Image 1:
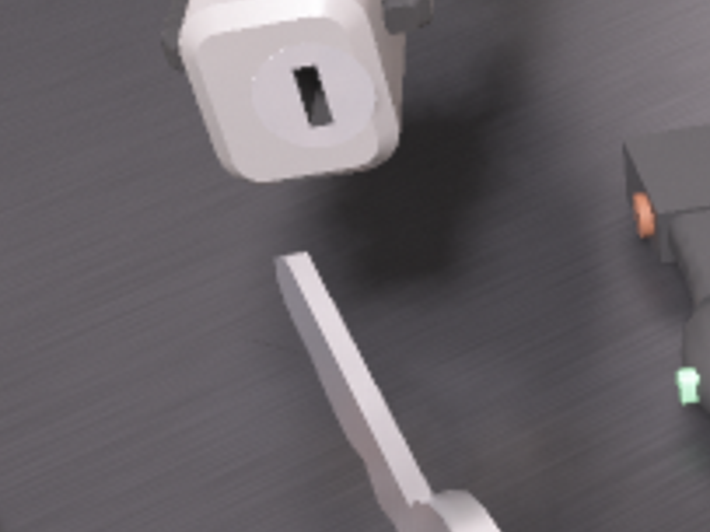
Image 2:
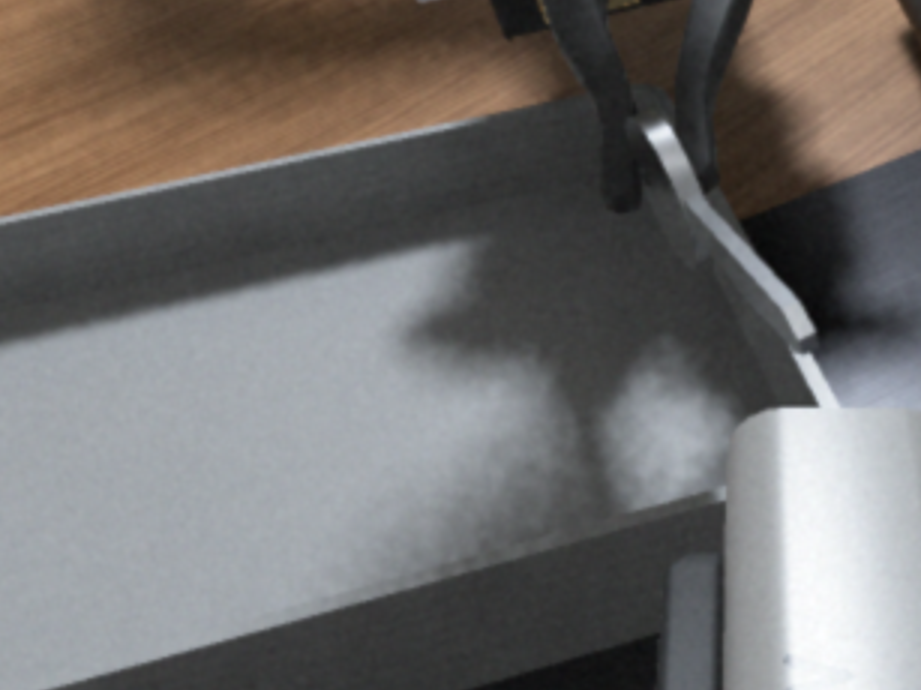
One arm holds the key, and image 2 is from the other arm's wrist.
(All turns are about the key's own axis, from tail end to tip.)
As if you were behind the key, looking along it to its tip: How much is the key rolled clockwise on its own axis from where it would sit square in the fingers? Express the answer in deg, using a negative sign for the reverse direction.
1
